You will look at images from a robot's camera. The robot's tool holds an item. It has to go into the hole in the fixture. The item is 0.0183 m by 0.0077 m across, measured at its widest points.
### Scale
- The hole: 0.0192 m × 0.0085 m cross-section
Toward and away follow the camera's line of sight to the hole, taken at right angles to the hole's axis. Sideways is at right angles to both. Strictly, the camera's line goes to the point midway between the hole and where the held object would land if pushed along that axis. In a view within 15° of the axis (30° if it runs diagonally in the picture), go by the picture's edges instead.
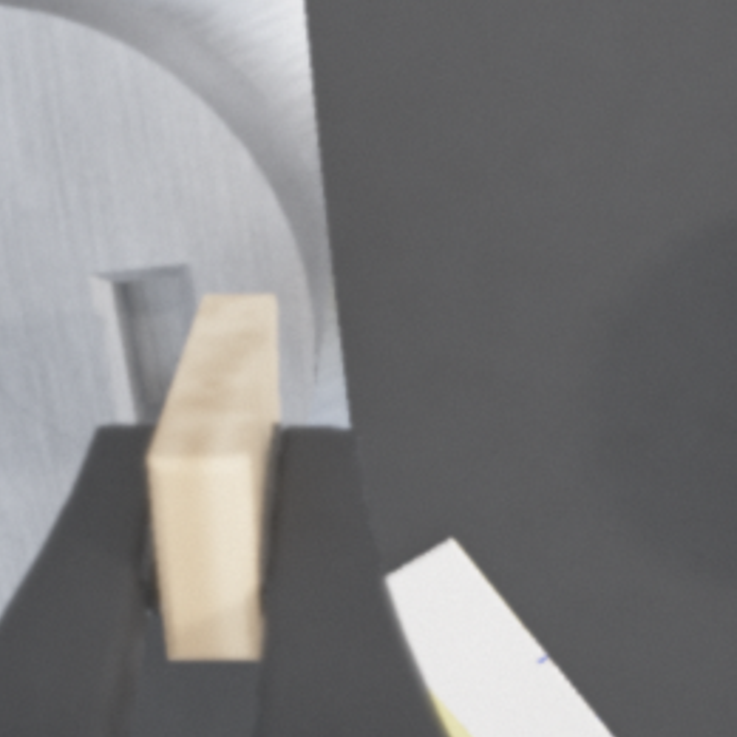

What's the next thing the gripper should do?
Tilt the item's back end 2 deg to the left, pivoting on its tip. Roll it 6 deg anticlockwise, as seen from its back end. Shift the item 10 mm to the left and 8 mm further from the camera. Then guide it straight in.
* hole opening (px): x=153, y=359
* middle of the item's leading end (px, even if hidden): x=243, y=371
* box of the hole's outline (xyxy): [107, 280, 199, 433]
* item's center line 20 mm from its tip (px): x=228, y=446
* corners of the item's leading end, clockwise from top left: x=213, y=300, x=267, y=299, x=272, y=439, x=220, y=440
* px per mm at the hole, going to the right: 8.2
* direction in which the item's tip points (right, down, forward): [-0.06, -0.40, 0.91]
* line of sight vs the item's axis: 21 deg
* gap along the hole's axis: 12 mm
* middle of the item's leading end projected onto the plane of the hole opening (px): x=255, y=335
